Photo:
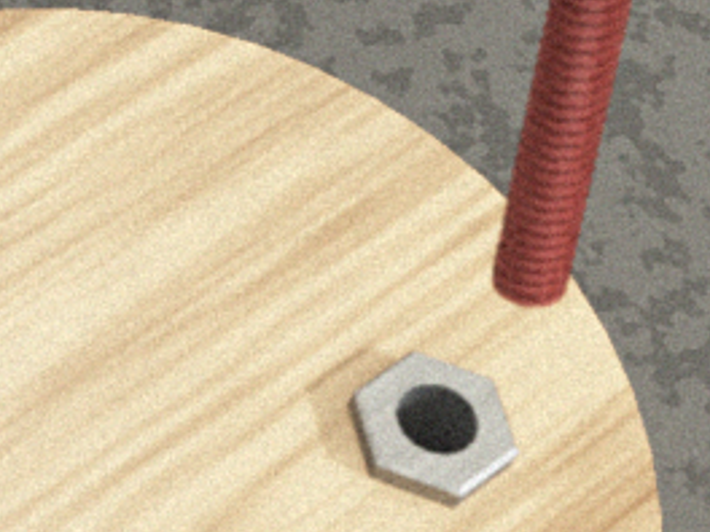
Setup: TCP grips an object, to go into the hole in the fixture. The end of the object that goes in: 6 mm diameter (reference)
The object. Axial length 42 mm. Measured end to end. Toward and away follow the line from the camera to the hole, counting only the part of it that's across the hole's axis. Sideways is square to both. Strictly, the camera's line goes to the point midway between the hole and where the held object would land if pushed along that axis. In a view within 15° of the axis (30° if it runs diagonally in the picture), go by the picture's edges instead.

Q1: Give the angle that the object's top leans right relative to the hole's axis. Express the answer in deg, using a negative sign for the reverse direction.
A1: -12
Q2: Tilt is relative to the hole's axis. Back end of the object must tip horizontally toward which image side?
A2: Right
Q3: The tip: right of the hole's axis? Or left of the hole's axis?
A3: Right
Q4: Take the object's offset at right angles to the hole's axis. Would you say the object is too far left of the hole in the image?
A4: No
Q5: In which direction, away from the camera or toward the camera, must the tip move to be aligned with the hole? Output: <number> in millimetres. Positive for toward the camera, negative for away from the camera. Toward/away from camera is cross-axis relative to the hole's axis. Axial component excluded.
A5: -1
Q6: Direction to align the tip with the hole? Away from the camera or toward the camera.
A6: Away
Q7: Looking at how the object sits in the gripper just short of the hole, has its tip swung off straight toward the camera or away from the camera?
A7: Its tip has swung 11° toward the camera.
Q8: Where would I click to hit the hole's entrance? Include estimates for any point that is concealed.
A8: (437, 419)
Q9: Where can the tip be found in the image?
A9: (527, 286)
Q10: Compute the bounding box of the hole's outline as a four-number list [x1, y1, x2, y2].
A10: [396, 383, 478, 455]
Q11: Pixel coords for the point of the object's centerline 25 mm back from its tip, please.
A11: (583, 30)
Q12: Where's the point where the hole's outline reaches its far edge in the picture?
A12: (453, 389)
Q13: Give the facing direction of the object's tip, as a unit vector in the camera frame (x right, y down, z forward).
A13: [0.03, 0.78, 0.62]
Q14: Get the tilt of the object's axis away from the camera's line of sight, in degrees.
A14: 51°
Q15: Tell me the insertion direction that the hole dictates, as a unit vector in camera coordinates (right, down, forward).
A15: [-0.04, 0.58, 0.81]
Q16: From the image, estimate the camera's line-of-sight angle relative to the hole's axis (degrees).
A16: 35°
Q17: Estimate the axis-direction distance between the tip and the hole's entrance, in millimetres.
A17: 24 mm
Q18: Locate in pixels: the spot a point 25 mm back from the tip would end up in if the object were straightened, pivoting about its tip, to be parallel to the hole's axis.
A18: (630, 96)
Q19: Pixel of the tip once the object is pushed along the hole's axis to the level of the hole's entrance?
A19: (445, 437)
